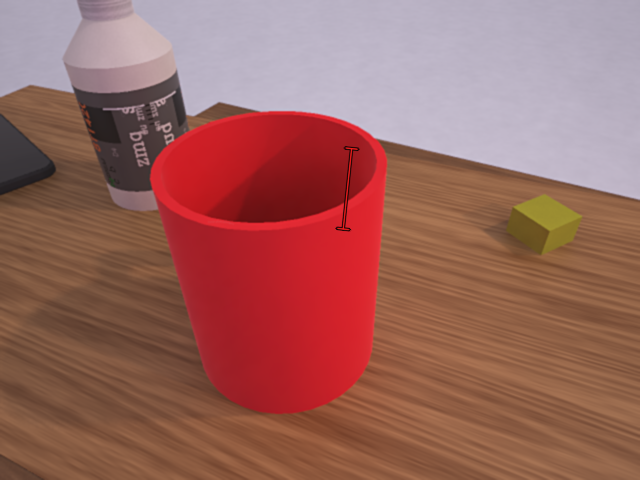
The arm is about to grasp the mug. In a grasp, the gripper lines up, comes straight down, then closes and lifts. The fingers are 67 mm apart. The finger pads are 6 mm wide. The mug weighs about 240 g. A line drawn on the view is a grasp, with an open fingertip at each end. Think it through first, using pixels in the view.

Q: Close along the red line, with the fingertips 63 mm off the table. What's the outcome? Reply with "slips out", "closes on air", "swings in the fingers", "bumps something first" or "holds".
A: Open fingertips: (343, 229) and (351, 148)
Way in: clear.
The fingers overlap it by 33 mm from their tips.
Width at the pads: 7 mm
Once gripped, the pads press on it head-on.
Weight: about 240 g
Center of mass: (275, 265), 38 mm horizontally from the middle of where it's gripped
The pads can hold that.
Answer: holds
